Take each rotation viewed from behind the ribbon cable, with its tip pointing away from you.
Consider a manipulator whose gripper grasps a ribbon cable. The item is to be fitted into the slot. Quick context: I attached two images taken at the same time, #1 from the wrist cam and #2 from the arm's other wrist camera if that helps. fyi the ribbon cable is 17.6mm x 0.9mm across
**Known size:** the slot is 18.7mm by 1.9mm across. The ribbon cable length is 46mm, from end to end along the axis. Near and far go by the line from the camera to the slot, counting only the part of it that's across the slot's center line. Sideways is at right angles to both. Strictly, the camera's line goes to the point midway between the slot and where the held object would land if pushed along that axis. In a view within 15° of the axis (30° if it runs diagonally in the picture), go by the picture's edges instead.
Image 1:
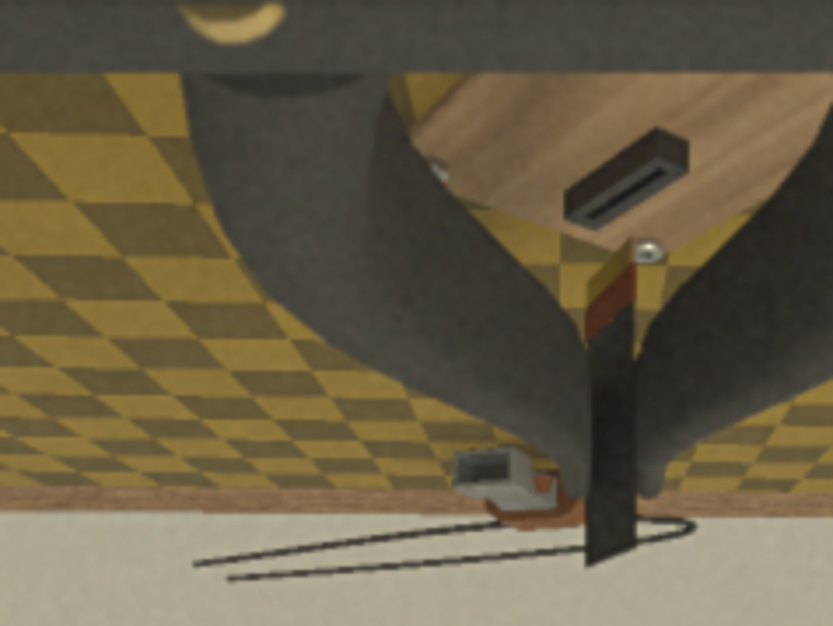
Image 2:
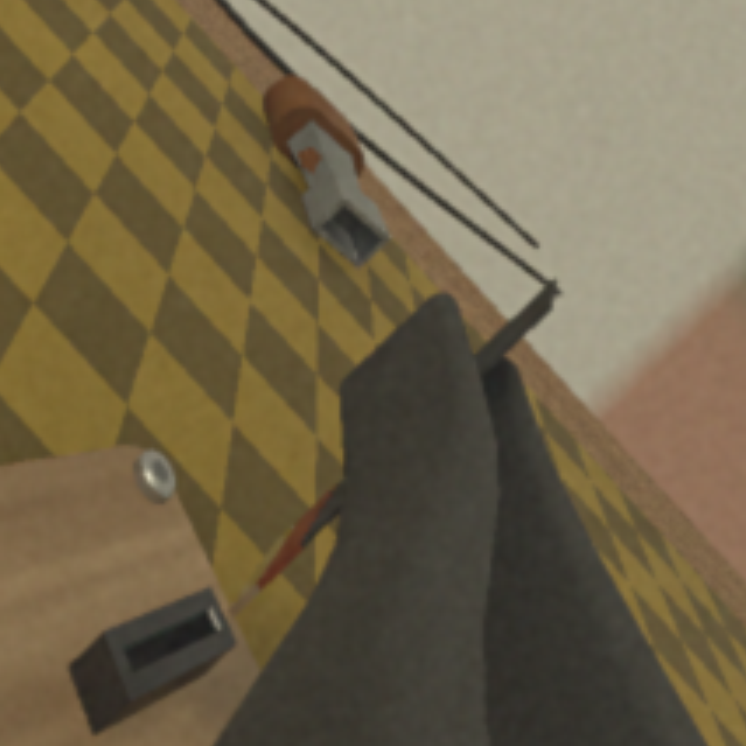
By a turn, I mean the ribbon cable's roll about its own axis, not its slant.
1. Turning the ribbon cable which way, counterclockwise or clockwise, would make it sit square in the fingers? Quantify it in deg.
counterclockwise, 23°
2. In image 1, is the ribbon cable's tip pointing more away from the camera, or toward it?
away
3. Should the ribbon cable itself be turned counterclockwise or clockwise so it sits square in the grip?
counterclockwise
